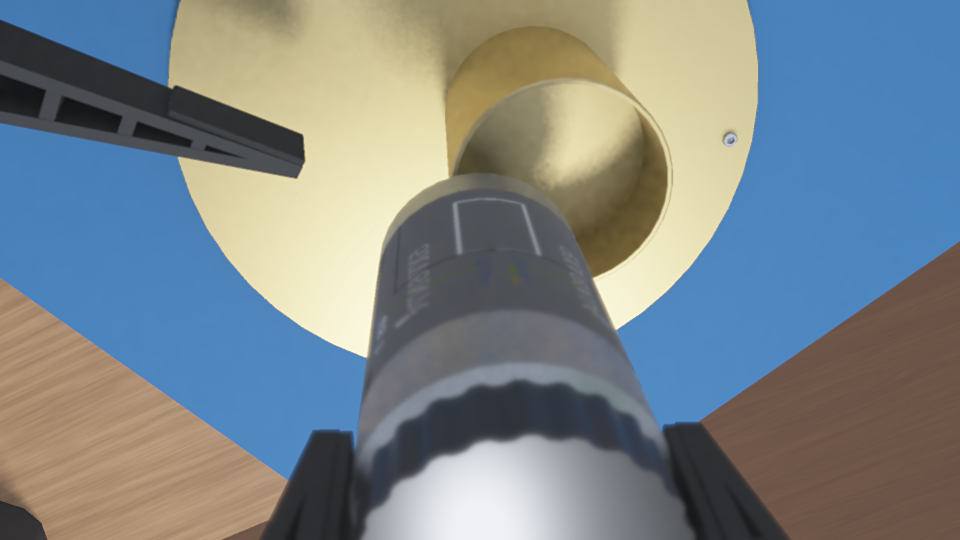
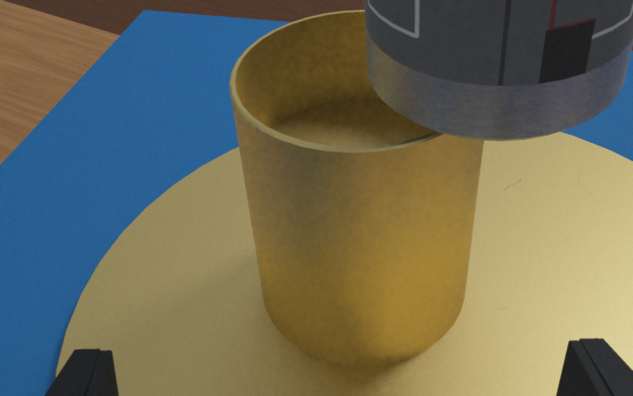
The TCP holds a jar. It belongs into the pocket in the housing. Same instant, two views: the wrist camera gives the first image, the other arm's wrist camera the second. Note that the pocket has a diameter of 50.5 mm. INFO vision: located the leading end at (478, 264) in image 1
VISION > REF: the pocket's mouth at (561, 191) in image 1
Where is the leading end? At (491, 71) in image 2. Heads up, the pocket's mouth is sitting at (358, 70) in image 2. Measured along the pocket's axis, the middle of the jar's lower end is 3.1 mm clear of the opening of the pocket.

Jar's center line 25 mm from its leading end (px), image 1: (485, 314)
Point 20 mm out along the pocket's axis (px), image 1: (576, 225)
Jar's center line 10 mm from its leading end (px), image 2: (495, 24)
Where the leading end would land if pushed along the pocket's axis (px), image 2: (489, 85)
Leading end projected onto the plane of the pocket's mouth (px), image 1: (477, 258)
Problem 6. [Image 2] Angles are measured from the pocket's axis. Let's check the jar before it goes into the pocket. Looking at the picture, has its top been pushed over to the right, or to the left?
Left
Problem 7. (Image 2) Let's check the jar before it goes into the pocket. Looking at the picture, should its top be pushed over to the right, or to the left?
Right
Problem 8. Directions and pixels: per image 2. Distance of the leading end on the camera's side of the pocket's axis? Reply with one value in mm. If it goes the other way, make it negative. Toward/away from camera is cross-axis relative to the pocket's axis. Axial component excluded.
4
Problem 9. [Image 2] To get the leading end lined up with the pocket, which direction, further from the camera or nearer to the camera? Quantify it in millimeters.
Further, 4 mm
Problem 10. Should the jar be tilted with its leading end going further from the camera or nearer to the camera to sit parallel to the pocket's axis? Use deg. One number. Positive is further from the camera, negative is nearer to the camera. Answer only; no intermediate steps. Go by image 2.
-1
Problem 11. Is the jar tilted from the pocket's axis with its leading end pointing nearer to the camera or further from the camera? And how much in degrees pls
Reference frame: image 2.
Further, 1 degree
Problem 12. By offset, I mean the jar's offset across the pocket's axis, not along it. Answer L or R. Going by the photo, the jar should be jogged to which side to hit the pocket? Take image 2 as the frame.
L
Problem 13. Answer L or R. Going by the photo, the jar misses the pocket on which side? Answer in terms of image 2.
R
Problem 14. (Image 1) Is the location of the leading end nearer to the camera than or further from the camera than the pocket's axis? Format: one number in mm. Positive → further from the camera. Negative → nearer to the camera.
12
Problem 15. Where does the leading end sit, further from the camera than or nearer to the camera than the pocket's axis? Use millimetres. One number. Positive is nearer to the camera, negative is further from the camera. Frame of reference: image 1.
-12
